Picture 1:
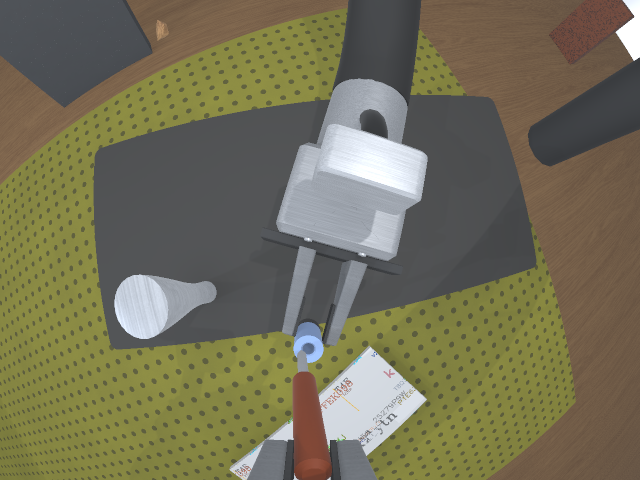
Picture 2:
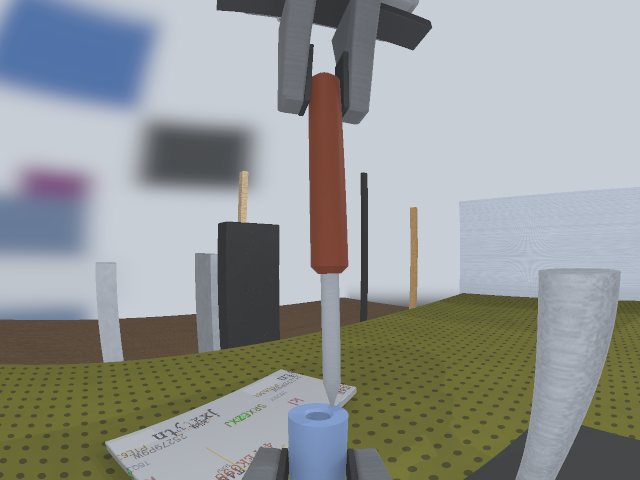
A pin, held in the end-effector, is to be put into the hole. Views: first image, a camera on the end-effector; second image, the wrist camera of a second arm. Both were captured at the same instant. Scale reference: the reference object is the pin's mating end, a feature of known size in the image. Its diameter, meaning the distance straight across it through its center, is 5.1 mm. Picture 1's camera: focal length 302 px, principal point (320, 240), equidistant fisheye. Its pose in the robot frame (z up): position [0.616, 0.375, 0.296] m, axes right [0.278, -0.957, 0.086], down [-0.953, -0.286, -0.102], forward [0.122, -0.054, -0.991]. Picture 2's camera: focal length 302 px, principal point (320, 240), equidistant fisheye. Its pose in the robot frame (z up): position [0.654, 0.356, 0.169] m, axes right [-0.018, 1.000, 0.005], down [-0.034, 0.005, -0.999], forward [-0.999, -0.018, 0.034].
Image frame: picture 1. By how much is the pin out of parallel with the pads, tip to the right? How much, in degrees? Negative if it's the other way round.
-4
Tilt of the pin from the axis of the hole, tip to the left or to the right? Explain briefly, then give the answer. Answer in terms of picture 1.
Tip at (301, 350)
50 mm back along its center line: (304, 389)
If it were straight, that would be at (300, 391)
The difference has a component of 4.6 px to the right
At about 2.35 px/mm, that's 4.6 / 2.35 = 2.0 mm
Its back end leans asin(2.0 / 50) = 2° that way, so its tip points to the left
=> Left
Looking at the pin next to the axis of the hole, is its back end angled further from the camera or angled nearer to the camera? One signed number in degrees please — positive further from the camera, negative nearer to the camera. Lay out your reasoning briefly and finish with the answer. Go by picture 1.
If it were straight, the pin would be seen about 21° from end-on
It's seen about 20° from end-on
Its back end leans 21 - 20 = 1° nearer to the camera, so its tip points further from the camera
=> -1
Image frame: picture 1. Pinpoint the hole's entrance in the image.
(308, 349)
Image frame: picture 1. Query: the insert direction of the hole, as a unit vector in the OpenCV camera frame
[-0.05, -0.01, 1.00]
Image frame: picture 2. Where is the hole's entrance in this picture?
(318, 414)
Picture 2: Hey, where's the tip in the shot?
(332, 406)
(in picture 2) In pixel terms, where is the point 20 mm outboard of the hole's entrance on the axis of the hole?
(318, 350)
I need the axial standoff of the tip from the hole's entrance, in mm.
2.2 mm
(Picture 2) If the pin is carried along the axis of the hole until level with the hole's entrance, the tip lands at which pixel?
(332, 412)
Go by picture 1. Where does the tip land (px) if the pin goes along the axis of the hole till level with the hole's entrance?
(301, 349)
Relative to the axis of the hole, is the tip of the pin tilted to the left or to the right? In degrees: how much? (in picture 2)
Right, 2°
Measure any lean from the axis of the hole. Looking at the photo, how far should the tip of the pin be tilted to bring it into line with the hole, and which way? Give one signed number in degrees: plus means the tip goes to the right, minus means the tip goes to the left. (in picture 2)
-2°
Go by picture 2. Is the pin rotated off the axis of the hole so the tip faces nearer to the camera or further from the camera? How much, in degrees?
Further, 2°
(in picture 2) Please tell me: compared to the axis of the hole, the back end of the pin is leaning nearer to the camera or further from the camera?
Nearer
